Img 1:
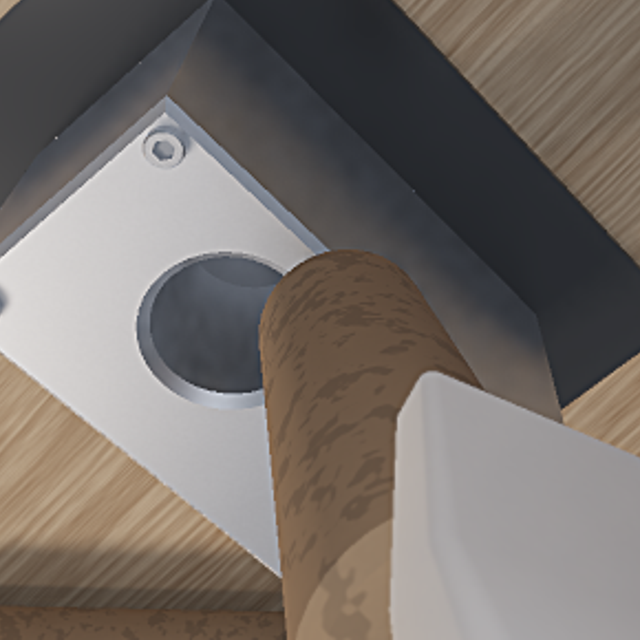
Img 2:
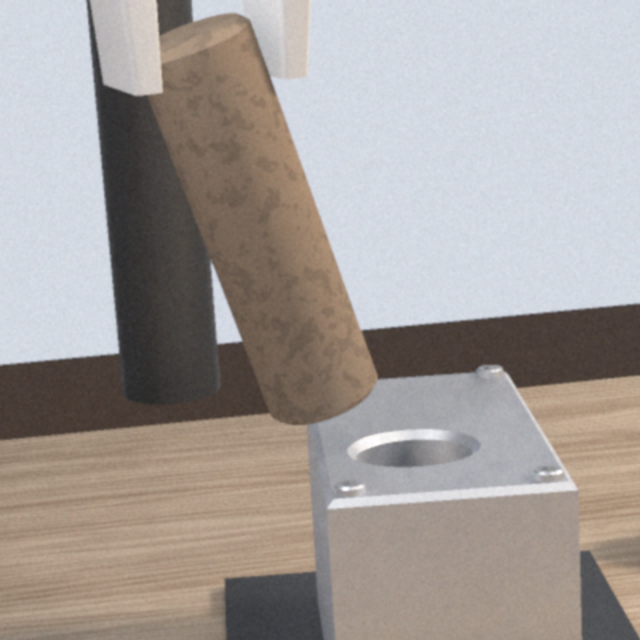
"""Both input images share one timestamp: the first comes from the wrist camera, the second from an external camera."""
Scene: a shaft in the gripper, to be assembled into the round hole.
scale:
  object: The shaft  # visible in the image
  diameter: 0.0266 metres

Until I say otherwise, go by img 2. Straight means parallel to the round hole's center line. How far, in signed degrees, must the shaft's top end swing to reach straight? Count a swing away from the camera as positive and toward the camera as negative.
+8°
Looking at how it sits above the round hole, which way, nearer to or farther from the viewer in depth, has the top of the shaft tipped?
Toward the viewer
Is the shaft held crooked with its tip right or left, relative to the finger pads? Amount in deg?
right, 17°
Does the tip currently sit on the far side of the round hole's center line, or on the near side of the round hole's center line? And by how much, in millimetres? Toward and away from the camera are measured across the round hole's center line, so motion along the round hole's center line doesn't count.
far side, 6.4 mm
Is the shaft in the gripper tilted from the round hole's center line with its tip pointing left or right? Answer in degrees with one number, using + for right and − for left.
15
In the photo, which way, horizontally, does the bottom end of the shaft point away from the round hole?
Right
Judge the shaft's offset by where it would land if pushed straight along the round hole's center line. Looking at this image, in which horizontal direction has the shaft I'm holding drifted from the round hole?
To the left.
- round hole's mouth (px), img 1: (229, 333)
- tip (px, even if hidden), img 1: (343, 329)
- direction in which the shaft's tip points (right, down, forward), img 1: [-0.18, -0.10, 0.98]
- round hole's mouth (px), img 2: (413, 447)
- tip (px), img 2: (326, 401)
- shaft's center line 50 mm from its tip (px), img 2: (253, 205)
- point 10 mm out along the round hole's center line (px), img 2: (411, 406)
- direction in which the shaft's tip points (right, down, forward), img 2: [0.32, 0.85, 0.41]
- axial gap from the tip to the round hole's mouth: 10.6 mm
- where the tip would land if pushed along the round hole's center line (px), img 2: (328, 445)
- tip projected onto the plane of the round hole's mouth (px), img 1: (345, 294)
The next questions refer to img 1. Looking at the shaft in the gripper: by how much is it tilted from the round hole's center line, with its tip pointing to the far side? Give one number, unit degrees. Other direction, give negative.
16
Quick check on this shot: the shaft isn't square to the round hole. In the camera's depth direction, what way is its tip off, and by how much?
Away from the camera, 16°
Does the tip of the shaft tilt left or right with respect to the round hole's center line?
left
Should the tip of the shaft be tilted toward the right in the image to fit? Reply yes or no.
yes
